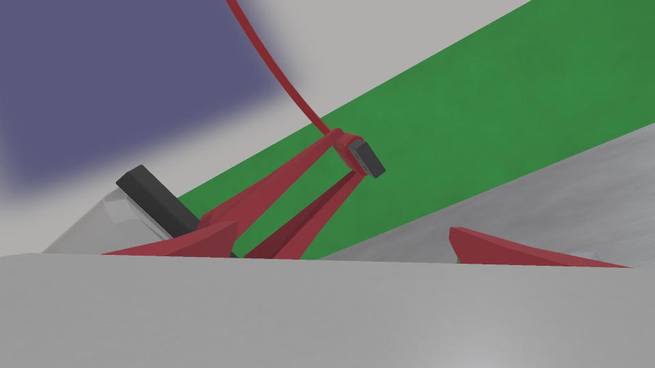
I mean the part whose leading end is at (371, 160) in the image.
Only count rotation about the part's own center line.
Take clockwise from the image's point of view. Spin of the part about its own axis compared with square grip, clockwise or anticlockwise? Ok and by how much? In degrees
5° clockwise
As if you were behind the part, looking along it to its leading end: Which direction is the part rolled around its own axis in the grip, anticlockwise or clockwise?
anticlockwise
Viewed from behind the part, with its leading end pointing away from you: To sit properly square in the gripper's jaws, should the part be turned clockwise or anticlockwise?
clockwise
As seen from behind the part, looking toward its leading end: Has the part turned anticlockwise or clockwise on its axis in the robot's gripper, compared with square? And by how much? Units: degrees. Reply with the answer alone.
5° anticlockwise
